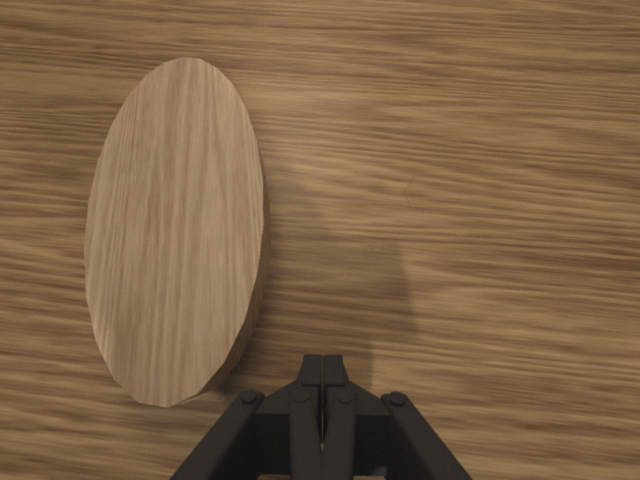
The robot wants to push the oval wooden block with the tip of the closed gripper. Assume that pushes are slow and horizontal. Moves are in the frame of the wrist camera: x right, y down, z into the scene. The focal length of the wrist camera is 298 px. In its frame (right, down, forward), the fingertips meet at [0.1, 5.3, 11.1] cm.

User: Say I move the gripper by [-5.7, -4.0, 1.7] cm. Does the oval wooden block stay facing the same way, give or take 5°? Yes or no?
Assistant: No

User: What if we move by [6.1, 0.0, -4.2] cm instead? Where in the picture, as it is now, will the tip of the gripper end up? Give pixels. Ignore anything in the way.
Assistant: [585, 469]
